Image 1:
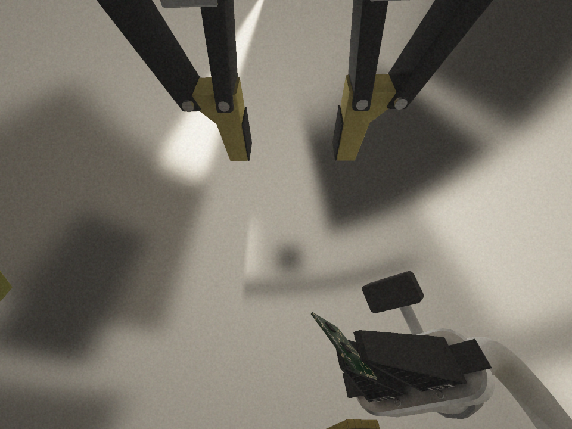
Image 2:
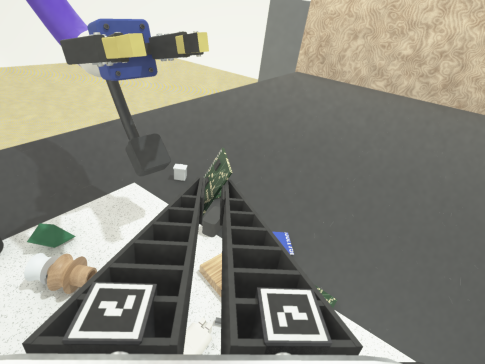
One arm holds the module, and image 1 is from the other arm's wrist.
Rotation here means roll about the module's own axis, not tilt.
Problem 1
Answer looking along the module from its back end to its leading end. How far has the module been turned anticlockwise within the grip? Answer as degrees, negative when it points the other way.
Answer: -27
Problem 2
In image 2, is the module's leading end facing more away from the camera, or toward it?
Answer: Away
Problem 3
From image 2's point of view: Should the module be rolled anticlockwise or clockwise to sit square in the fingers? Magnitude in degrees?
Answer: Anticlockwise, 27°
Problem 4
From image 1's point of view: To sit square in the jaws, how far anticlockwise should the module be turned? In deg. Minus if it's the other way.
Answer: -27
